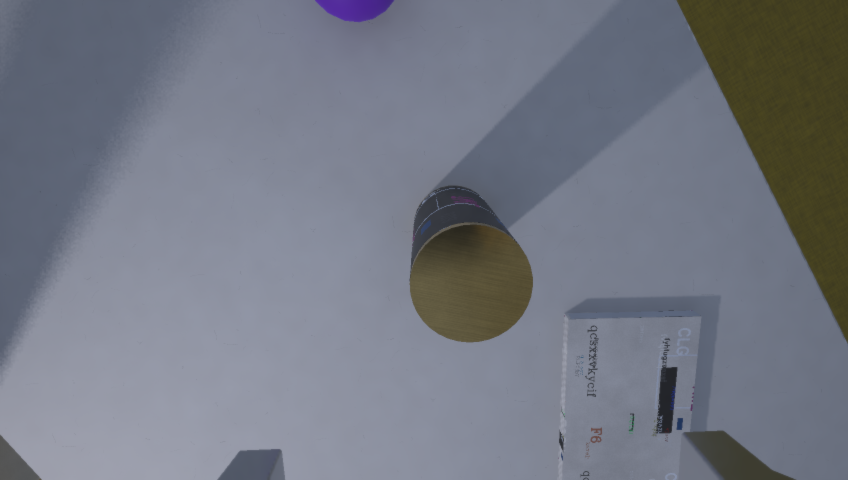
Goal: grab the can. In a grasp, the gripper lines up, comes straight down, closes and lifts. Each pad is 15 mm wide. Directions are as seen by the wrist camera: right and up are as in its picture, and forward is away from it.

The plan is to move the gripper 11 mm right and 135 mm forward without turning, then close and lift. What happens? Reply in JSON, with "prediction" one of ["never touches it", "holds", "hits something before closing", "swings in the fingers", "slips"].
{"prediction": "never touches it"}

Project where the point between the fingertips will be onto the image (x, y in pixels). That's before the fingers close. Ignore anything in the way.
(473, 347)

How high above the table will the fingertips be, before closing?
118 mm
